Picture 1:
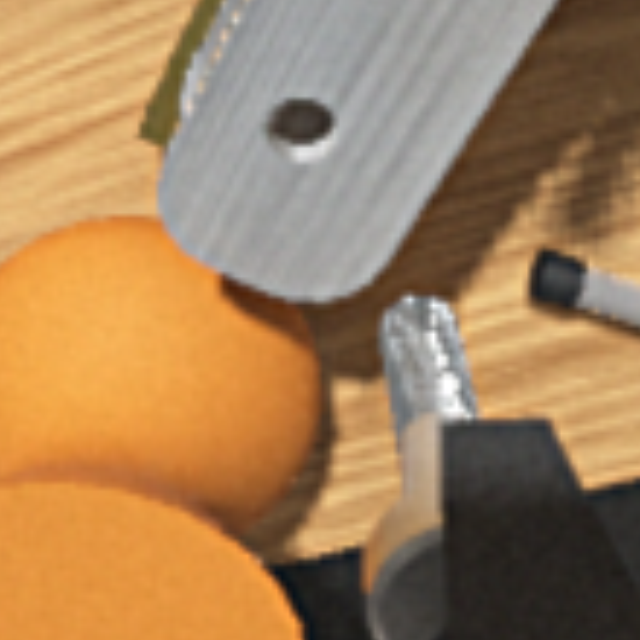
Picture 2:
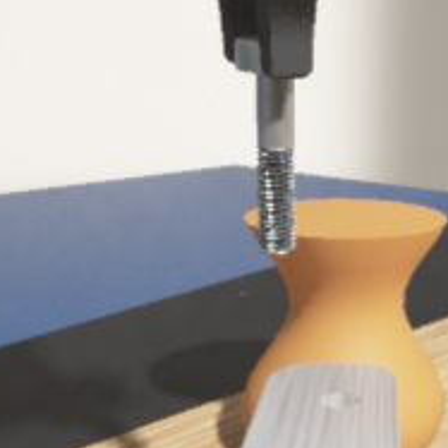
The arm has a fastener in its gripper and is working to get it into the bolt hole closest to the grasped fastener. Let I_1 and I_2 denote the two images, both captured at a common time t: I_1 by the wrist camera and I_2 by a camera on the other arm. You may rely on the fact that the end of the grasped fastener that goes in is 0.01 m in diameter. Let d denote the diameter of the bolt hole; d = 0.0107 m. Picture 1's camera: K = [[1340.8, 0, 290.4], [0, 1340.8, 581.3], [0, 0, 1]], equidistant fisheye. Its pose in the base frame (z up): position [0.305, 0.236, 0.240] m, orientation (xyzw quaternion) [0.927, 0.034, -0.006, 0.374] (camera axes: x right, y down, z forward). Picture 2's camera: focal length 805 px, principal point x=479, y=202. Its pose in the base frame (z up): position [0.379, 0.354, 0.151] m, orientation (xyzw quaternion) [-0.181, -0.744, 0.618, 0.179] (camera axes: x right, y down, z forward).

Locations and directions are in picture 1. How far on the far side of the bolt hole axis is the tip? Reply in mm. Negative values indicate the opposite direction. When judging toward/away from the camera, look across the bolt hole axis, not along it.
7.5
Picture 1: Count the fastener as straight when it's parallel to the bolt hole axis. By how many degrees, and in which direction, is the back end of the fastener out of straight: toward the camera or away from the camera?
6°, toward the camera
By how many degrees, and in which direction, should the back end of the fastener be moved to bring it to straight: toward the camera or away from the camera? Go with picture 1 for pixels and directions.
6°, away from the camera
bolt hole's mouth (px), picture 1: x=301, y=130
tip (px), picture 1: x=418, y=329
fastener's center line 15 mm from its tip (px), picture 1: x=430, y=389
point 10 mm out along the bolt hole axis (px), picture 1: x=298, y=158
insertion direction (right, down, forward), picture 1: [0.04, -0.69, 0.72]
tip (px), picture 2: x=276, y=248
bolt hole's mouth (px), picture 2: x=341, y=399
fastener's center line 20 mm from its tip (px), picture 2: x=276, y=176
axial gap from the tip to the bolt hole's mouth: 43.5 mm
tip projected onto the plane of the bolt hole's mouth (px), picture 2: x=277, y=401
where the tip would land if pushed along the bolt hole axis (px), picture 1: x=406, y=174
